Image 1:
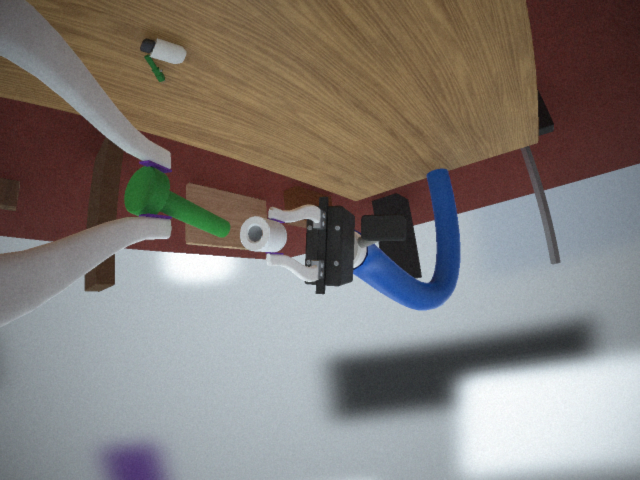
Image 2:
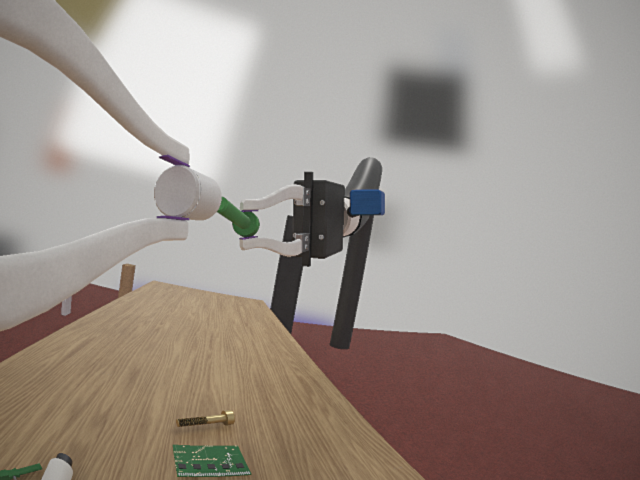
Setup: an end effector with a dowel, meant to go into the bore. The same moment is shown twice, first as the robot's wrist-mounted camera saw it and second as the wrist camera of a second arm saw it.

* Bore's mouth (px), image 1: x=254, y=233
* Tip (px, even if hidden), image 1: x=224, y=229
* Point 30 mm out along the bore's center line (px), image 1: x=224, y=228
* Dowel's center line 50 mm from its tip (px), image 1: x=151, y=194
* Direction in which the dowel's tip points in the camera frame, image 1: [0.31, 0.23, 0.92]
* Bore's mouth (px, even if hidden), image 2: x=201, y=198
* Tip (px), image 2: x=219, y=203
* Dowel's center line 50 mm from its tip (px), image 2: x=245, y=223
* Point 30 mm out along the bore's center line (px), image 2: x=224, y=204
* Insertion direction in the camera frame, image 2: [-0.07, 0.01, -1.00]
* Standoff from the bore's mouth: 27.4 mm
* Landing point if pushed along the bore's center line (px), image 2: x=197, y=197
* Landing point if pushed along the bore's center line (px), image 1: x=251, y=234
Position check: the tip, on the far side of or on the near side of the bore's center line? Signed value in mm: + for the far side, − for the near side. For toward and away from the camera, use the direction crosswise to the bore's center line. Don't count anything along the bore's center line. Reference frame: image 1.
+1.8
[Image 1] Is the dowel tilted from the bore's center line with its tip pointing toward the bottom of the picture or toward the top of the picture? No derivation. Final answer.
Down
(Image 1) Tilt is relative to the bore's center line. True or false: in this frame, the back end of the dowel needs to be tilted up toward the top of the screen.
False
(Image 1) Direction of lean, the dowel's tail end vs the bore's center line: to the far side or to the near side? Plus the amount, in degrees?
Far side, 2 degrees
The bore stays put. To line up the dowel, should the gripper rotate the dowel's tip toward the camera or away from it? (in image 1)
Rotate the tip 2° away from the camera.
